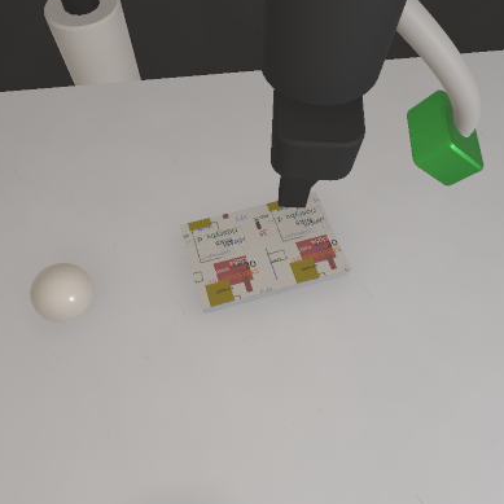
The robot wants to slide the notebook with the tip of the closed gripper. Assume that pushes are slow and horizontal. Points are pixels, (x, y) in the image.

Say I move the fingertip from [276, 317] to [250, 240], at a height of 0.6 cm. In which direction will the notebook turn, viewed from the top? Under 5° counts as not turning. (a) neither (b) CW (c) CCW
b
